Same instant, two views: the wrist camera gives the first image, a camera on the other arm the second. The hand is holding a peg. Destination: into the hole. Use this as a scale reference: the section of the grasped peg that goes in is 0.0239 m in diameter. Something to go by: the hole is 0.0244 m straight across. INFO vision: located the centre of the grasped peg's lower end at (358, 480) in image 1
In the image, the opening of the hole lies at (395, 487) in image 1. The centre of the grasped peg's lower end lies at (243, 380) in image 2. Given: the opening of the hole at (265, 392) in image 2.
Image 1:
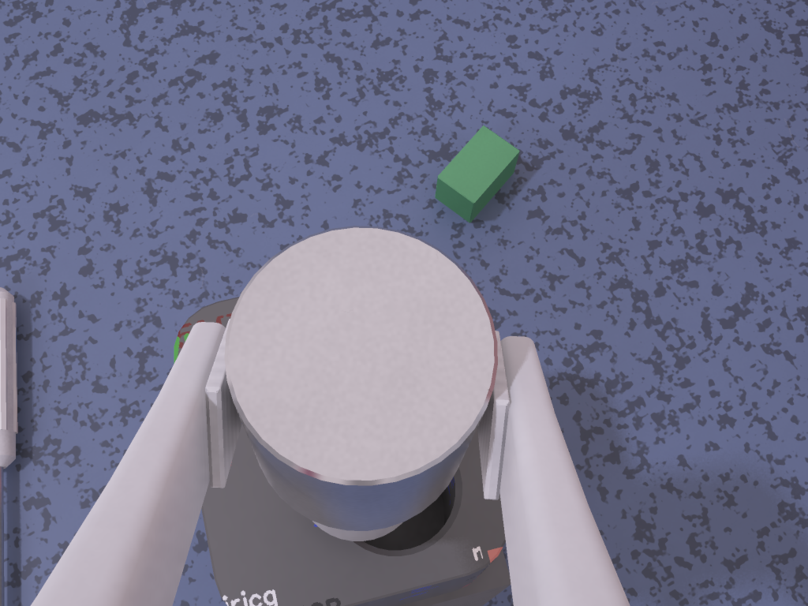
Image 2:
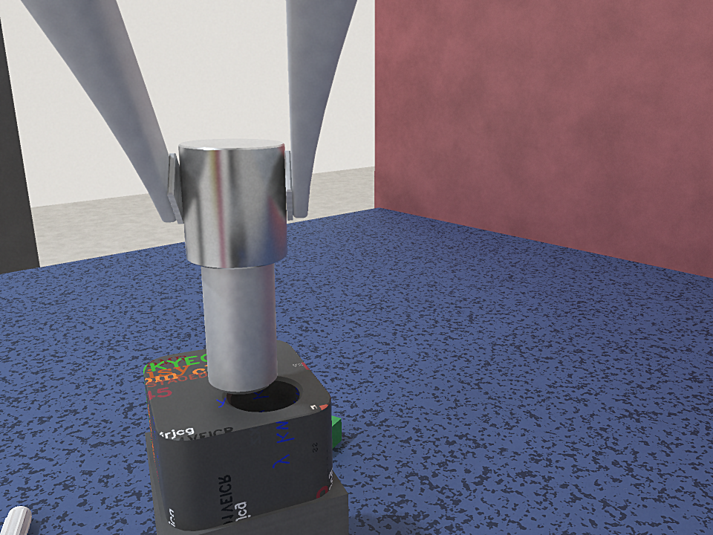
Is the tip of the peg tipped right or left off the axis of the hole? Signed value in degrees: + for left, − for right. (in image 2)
1

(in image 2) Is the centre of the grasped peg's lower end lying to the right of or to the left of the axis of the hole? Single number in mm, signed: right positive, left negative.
-7

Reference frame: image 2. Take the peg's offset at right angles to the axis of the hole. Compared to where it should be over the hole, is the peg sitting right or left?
left
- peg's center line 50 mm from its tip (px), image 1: (360, 415)
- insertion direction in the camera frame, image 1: [-0.03, 0.36, 0.93]
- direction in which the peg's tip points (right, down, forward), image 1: [-0.05, 0.36, 0.93]
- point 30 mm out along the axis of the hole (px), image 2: (260, 313)
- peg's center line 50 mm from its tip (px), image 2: (237, 242)
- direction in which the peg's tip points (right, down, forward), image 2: [-0.01, 0.96, 0.29]
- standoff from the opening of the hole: 5 mm
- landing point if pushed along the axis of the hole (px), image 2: (244, 394)
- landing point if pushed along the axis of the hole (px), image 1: (358, 485)

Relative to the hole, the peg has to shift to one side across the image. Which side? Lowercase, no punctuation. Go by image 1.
right
